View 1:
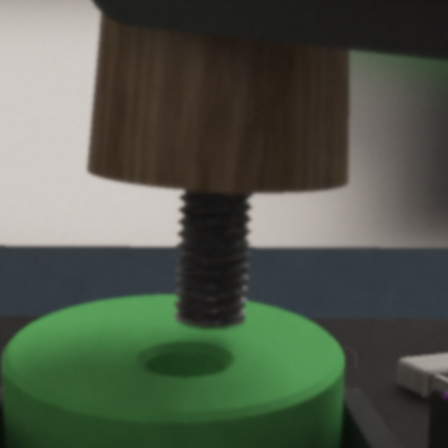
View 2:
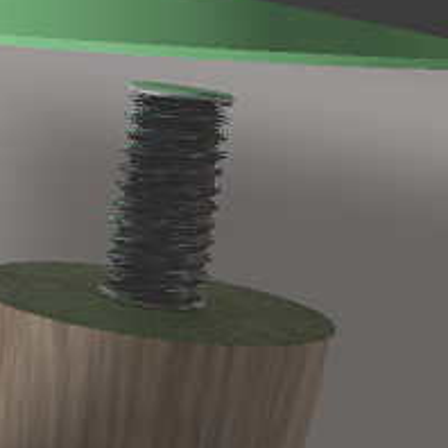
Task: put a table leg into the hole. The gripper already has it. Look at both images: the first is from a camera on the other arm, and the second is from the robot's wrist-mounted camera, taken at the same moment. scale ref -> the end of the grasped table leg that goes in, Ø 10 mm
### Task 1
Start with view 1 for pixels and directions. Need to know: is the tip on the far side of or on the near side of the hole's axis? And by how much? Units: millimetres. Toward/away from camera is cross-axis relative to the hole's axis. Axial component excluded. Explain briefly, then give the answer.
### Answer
View 1: tip at (209, 320), hole at (185, 358)
View 2: tip at (182, 87), hole at (260, 57)
Let g be the gap along the axis, d the offset away from view 1's camera, and s the offset to the right in view 1
s ≈ 3.1 mm
In view 1 it looks 5.1 mm out along the axis: 0.93 g + 0.36 d = 5.1
In view 2 it looks -6.8 mm across the axis (right is positive): -0.89 d - 0.45 s = -6.8
Solving: g = 3.1 mm, d = 6.1 mm
Answer: 6.1 mm to the far side
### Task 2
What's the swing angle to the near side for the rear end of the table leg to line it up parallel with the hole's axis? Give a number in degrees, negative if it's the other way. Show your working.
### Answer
If it were straight, the table leg would be seen about 71° from end-on
It's seen about 75° from end-on
Its rear end leans 75 - 71 = 4° to the far side, so its tip points to the near side
Answer: 4
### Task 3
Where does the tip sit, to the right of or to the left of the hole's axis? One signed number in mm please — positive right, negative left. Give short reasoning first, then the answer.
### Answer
Tip at (209, 320), hole at (185, 358)
Gap along the axis ≈ 3.1 mm
Pushed straight in, it lands at (209, 342)
Its miss has a component of 23.8 px right
Scale that way ≈ 7.59 px/mm
Offset = 23.8 / 7.59 = 3.1 mm
Answer: 3.1
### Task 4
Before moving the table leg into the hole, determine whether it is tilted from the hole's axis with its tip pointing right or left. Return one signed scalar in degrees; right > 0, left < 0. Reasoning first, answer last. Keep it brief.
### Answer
Tip at (209, 320)
30 mm back along its center line: (220, 93)
If it were straight, that would be at (211, 95)
The difference has a component of 9.6 px right
At about 7.86 px/mm, that's 9.6 / 7.86 = 1.2 mm
Its rear end leans asin(1.2 / 30) = 2° that way, so its tip points left
Answer: -2
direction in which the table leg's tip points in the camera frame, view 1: [-0.04, 0.98, 0.19]
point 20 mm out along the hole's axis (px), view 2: (245, 277)
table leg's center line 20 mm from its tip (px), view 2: (152, 304)
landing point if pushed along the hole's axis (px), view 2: (184, 53)
